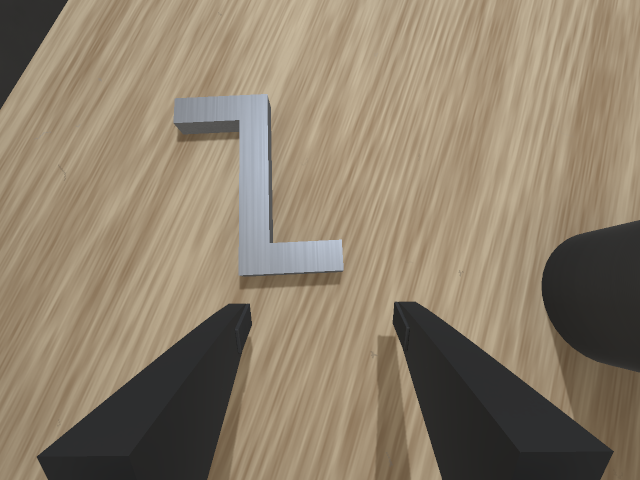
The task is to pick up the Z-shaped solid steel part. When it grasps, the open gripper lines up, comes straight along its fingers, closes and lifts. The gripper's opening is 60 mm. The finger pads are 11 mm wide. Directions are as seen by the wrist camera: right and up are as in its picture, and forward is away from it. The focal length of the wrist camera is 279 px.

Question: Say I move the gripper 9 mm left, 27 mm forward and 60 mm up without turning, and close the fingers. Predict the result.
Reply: A finger hits the Z-shaped solid steel part on the way in.
